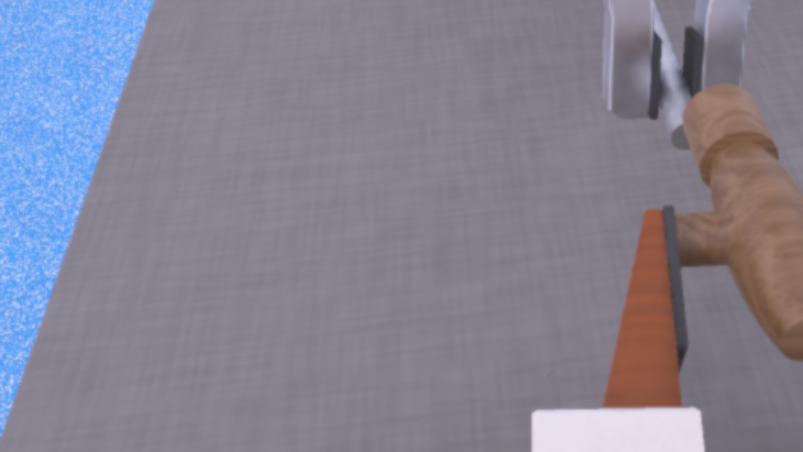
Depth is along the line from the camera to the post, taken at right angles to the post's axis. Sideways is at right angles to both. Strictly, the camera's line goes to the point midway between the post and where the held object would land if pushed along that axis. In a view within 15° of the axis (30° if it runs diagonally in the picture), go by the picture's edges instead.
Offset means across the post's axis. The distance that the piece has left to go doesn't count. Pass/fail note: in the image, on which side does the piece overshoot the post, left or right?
Right
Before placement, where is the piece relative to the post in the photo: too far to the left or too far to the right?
It's too far to the right.
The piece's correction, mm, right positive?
-5.6 mm
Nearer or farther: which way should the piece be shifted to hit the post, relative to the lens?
Farther
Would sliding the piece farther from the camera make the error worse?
No
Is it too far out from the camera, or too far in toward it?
Too far in toward the camera, 5.3 mm.
